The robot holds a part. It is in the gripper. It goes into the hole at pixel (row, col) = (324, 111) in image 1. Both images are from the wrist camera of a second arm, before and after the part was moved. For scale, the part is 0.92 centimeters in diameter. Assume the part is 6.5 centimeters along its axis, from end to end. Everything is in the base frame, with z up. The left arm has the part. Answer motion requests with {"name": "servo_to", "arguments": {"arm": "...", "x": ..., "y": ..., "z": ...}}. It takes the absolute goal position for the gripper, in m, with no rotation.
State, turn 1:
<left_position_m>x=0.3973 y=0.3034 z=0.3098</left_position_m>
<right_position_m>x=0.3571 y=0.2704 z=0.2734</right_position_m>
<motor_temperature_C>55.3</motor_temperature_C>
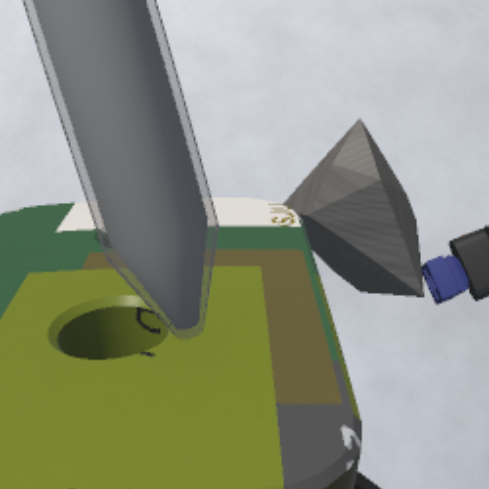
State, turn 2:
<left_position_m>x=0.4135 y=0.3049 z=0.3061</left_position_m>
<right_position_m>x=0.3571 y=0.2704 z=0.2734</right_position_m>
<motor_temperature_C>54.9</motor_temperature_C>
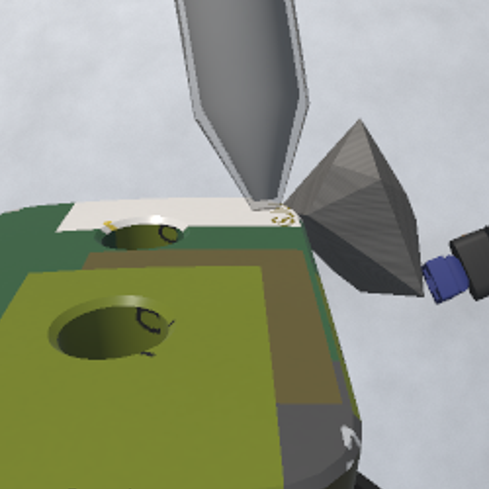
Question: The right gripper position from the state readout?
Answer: x=0.3571 y=0.2704 z=0.2734

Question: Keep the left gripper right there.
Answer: {"name": "servo_to", "arguments": {"arm": "left", "x": 0.4135, "y": 0.3049, "z": 0.3061}}
